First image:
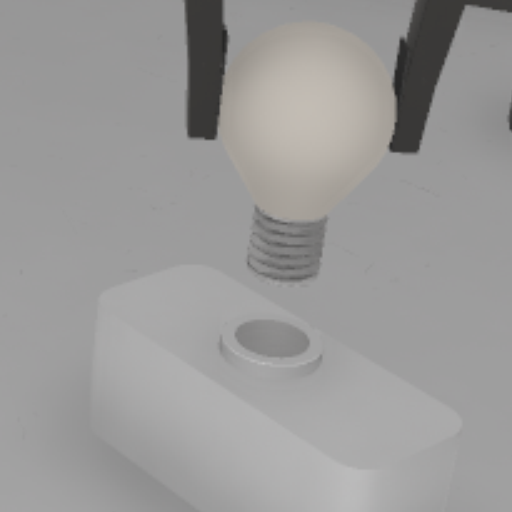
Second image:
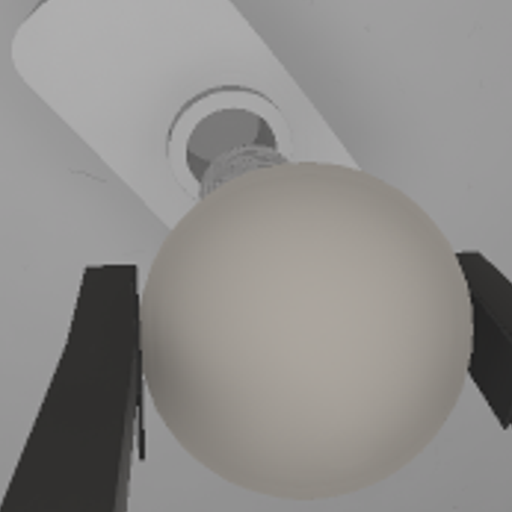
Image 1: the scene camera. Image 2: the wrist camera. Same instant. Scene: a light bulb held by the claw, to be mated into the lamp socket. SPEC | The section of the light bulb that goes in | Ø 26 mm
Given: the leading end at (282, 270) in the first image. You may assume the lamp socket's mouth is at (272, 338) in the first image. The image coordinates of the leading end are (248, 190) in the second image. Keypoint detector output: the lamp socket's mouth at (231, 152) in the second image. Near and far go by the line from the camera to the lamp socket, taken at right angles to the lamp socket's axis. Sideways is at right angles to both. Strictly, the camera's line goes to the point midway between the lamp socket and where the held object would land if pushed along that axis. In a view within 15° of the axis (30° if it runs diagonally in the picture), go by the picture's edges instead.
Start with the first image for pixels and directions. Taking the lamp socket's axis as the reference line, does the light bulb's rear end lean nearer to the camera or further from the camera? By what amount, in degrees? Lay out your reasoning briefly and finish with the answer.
Leading end at (282, 270)
50 mm back along its center line: (301, 138)
If it were straight, that would be at (301, 138)
The difference has a component of 0.0 px nearer to the camera
At about 1.17 px/mm, that's 0.0 / 1.17 = 0.0 mm
Its rear end leans asin(0.0 / 50) = 0° that way
So: 0°
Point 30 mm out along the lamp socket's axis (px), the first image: (283, 263)
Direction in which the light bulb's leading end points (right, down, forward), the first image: [-0.07, 0.89, 0.45]
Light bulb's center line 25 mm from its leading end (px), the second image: (267, 237)
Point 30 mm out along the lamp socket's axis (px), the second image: (250, 195)
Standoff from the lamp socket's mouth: 27.4 mm
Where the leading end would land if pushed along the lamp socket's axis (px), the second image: (231, 151)
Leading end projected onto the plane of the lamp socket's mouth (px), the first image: (272, 338)
